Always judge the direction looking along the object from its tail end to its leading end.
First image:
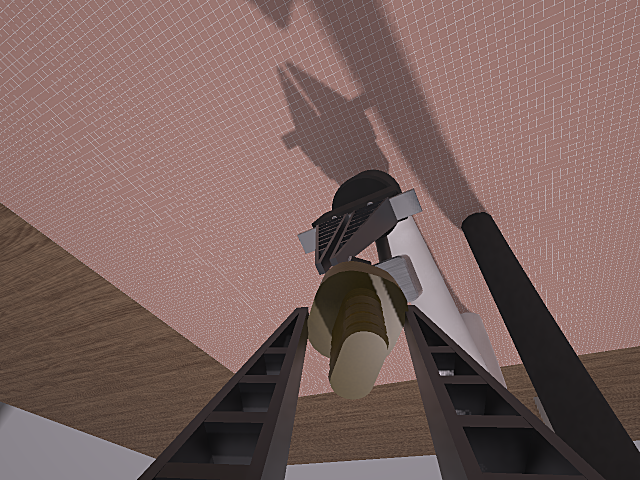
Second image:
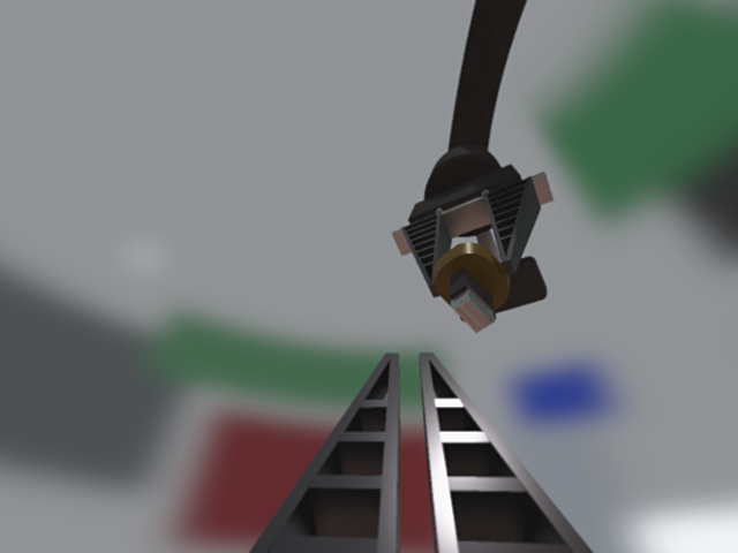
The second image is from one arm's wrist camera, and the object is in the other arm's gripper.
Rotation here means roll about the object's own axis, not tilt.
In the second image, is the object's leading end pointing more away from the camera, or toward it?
toward

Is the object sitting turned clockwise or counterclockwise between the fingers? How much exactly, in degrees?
clockwise, 20°
